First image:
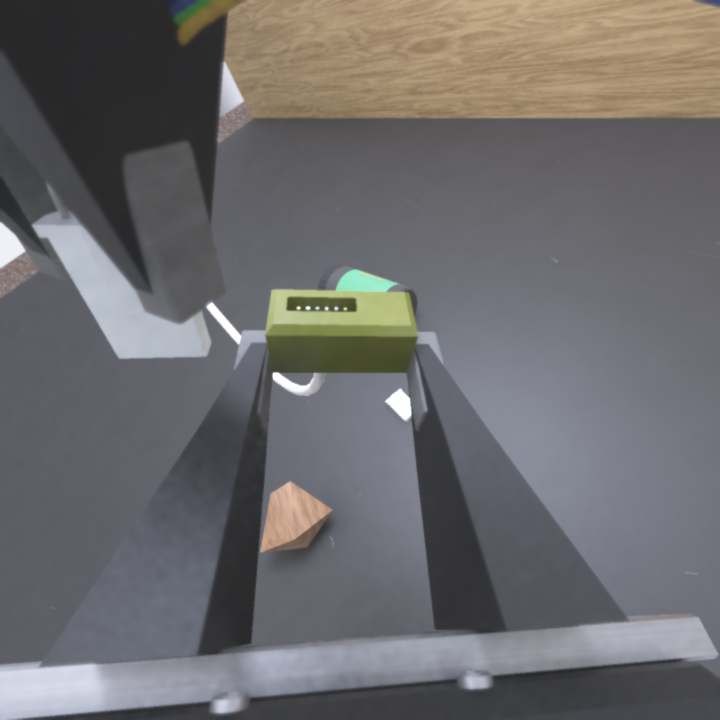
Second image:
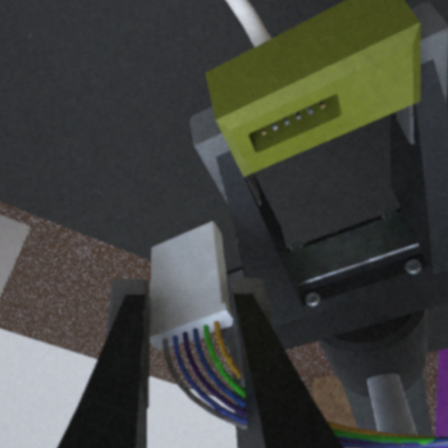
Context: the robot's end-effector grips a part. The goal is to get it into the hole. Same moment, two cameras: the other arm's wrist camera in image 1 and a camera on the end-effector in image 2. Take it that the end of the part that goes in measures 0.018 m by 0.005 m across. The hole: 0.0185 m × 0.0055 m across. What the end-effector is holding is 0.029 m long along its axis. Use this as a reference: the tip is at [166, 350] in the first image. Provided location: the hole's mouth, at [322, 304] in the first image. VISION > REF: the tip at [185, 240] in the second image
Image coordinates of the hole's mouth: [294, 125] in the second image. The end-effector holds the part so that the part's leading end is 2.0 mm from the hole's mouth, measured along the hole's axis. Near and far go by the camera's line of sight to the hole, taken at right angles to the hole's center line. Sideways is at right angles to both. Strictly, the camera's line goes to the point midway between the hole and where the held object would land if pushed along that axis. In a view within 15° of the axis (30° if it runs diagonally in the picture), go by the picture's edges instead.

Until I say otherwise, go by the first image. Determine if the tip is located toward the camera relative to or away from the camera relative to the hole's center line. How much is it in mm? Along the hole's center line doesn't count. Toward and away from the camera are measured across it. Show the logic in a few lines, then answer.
The first image: tip at [166, 350], hole at [322, 304]
The second image: tip at [185, 240], hole at [294, 125]
Let g be the gap along the axis, d the offset away from the first image's camera, and s the offset to the right in the first image
s ≈ -37.4 mm
In the first image it looks -10.2 mm out along the axis: 0.73 g + 0.66 d + 0.19 s = -10.2
In the second image it looks 14.0 mm out along the axis: 0.65 g - 0.74 d - 0.2 s = 14.0
Solving: g = 2.1 mm, d = -7.0 mm
=> toward, 7.0 mm

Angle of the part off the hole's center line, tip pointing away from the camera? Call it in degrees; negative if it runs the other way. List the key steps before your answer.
Tip at [166, 350]
10 mm back along its center line: [150, 313]
If it were straight, that would be at [148, 318]
The difference has a component of 5.0 px away from the camera
At about 3.48 px/mm, that's 5.0 / 3.48 = 1.4 mm
Its back end leans asin(1.4 / 10) = 8° that way, so its tip points toward the camera
=> -8

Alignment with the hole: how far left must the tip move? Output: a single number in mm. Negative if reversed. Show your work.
Tip at [166, 350], hole at [322, 304]
Gap along the axis ≈ 2.0 mm
Pushed straight in, it lands at [170, 356]
Its miss has a component of 158.9 px left
Scale that way ≈ 4.24 px/mm
Offset = 158.9 / 4.24 = 37.5 mm
=> -37.5

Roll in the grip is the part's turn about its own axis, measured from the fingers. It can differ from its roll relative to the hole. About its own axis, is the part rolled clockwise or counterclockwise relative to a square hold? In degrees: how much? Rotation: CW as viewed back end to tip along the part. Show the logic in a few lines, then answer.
Across its tip, its midline runs from [123, 351] to [209, 349]
Square in the fingers, that would run from [136, 337] to [199, 364]
So it's rolled about 30° counterclockwise
=> counterclockwise, 30°

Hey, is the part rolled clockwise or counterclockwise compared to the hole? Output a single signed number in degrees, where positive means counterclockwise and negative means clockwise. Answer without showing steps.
2

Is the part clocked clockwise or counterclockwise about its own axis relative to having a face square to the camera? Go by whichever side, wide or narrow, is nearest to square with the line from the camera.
clockwise
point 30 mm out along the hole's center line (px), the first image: [320, 191]
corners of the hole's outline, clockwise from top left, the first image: [287, 296], [356, 297], [357, 312], [285, 311]
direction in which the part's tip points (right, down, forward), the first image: [-0.06, 0.72, 0.69]
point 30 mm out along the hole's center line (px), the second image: [335, 238]
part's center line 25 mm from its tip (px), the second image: [189, 317]
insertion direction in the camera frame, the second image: [-0.13, -0.86, 0.50]
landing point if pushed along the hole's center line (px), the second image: [185, 234]
